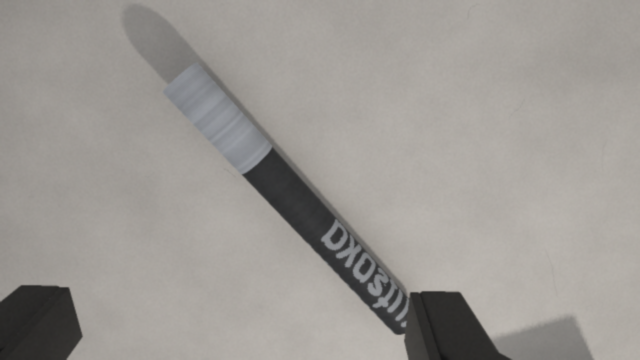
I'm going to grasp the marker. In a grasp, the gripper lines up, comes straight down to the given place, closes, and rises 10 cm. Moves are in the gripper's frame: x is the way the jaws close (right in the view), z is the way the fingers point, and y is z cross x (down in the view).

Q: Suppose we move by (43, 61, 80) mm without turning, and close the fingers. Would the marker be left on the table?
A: No
